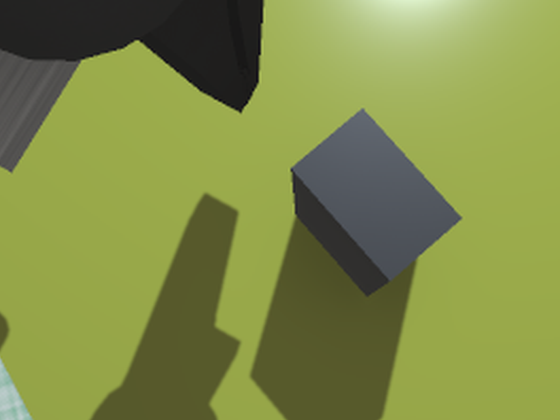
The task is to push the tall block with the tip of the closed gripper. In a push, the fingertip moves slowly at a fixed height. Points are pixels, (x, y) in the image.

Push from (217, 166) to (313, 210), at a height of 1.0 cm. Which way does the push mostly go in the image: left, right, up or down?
right

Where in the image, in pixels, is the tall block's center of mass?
(365, 216)

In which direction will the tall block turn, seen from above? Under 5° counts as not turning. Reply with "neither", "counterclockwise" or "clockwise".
neither
